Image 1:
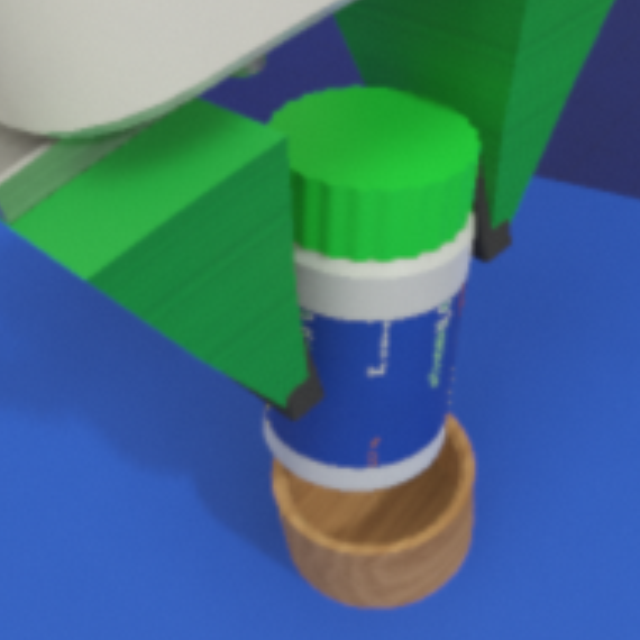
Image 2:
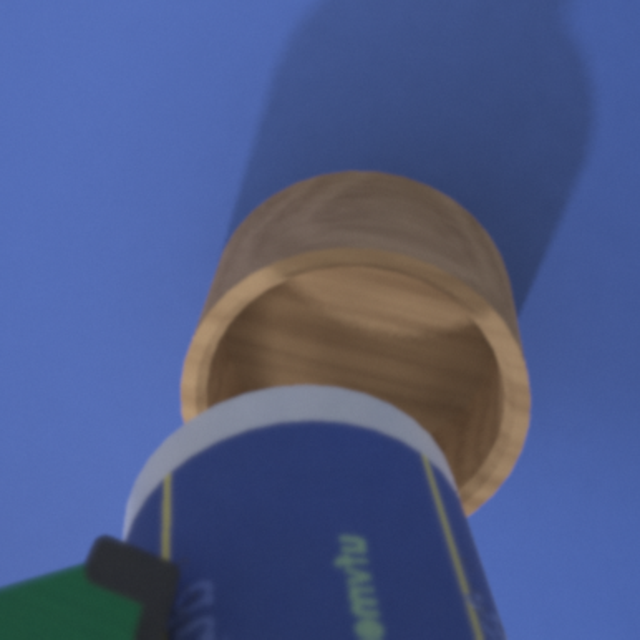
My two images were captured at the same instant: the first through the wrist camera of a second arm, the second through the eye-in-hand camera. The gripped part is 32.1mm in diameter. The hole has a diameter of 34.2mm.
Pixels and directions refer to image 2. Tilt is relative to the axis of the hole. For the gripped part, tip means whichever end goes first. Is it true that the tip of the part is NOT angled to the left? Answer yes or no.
no

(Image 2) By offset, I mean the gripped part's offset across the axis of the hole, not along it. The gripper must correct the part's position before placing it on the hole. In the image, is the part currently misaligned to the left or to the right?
To the left

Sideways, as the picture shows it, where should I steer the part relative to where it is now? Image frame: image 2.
Further right

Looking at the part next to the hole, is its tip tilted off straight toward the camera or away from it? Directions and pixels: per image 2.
Its tip is tilted off toward the camera.

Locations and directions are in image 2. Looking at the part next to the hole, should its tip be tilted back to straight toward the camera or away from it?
Its tip should be tilted back away from the camera.

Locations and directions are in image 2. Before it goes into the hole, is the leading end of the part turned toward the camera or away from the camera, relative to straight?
toward
